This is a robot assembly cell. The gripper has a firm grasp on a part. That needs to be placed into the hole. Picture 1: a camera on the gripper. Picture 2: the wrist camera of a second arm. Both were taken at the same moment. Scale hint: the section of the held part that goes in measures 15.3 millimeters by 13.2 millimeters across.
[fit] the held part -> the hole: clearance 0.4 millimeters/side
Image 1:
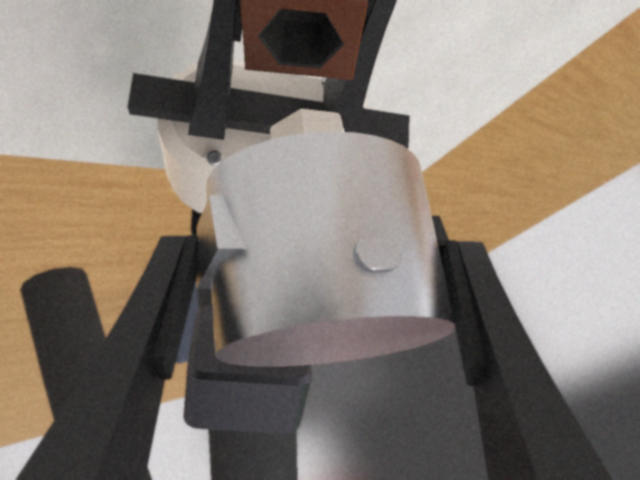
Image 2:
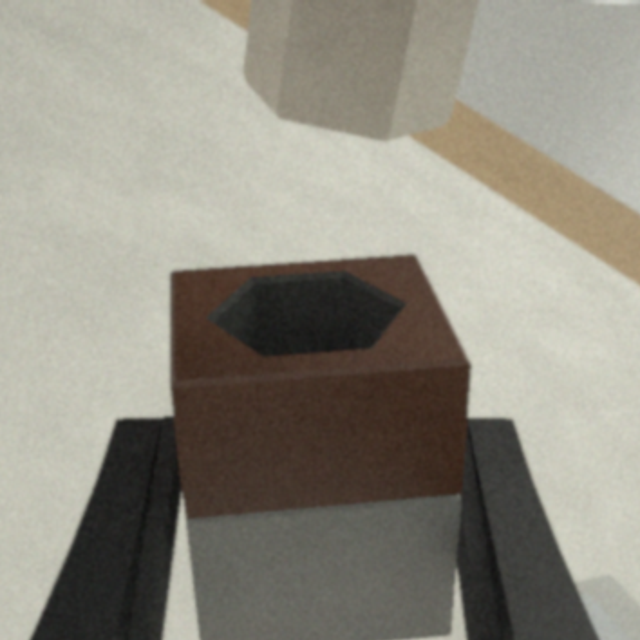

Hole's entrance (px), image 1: [301, 40]
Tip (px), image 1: [308, 130]
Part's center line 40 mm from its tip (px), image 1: [336, 336]
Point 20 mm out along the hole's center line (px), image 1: [294, 123]
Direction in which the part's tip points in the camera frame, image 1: [-0.12, -0.92, 0.36]
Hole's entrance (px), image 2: [307, 310]
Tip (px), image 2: [344, 104]
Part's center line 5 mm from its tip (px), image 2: [357, 32]
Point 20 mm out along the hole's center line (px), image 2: [300, 67]
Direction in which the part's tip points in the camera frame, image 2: [-0.16, 0.81, 0.57]
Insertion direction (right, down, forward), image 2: [0.02, 0.83, 0.56]
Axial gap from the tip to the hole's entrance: 18.3 mm
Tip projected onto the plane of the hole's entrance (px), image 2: [345, 330]
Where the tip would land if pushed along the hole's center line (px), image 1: [313, 56]

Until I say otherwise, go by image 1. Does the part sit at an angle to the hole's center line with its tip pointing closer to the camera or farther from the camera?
Closer

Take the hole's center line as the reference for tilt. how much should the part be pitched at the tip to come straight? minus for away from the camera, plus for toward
-3°

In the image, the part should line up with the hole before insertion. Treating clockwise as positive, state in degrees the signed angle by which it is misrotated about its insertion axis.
+16°

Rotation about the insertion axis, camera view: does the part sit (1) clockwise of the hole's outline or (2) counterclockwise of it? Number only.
1

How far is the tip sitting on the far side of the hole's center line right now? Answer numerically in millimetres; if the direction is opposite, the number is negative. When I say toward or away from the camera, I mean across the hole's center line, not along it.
4.0

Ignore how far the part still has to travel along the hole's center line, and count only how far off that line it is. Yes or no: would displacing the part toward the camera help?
Yes
